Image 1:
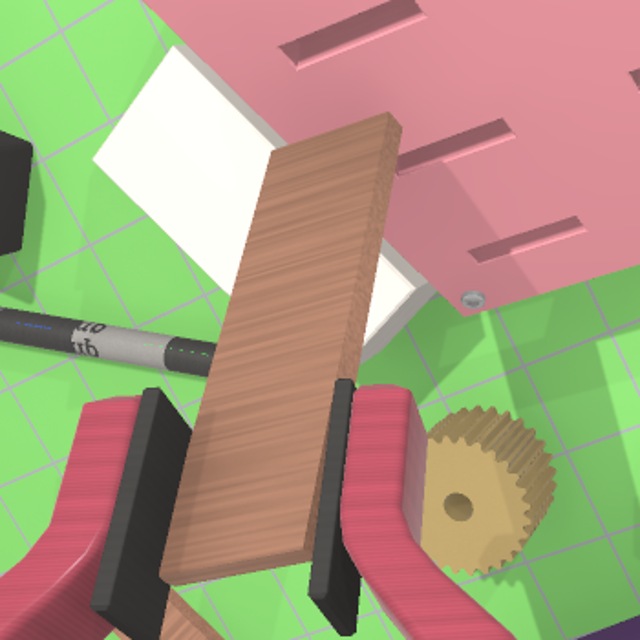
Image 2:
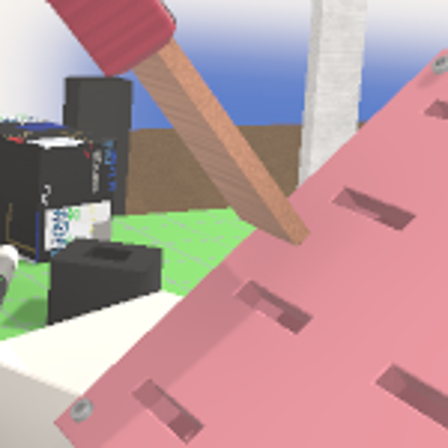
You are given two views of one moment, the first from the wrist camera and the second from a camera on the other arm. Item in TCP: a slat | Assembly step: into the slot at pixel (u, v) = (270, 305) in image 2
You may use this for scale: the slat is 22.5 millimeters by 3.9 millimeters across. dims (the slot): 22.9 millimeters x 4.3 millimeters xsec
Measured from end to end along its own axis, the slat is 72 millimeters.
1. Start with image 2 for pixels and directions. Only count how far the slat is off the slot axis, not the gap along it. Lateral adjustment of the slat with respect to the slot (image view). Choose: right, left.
Left

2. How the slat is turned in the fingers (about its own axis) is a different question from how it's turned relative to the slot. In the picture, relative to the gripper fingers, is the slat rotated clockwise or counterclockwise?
It's rotated counterclockwise.

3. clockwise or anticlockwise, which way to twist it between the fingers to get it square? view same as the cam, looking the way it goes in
clockwise

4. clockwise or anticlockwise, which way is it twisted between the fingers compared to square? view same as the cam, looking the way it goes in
anticlockwise

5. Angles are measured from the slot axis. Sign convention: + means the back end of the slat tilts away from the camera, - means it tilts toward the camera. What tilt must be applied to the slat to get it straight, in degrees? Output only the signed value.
-3

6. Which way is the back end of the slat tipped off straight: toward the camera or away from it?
The back end is tipped away from the camera.

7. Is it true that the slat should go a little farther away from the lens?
No
